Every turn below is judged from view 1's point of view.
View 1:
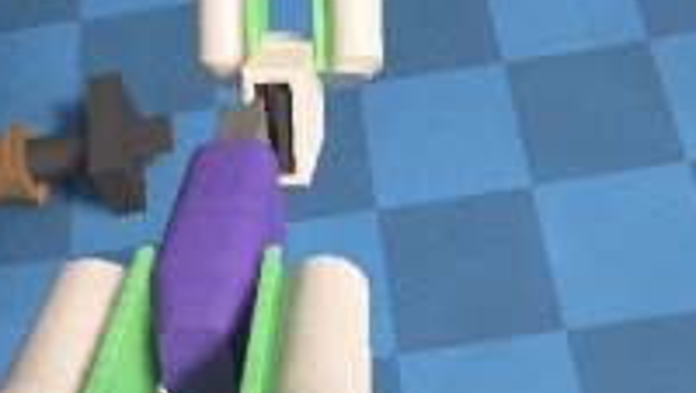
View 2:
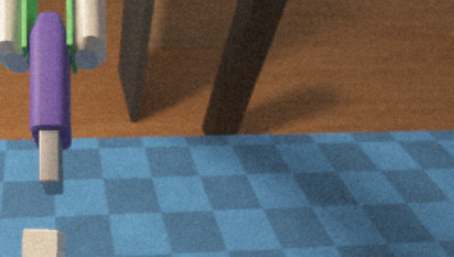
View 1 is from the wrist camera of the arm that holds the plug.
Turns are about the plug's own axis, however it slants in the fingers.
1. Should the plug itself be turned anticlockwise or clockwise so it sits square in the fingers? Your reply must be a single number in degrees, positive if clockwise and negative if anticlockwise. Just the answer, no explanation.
4.0
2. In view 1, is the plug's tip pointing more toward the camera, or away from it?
away
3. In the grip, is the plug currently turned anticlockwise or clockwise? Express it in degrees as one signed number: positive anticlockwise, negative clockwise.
4.0
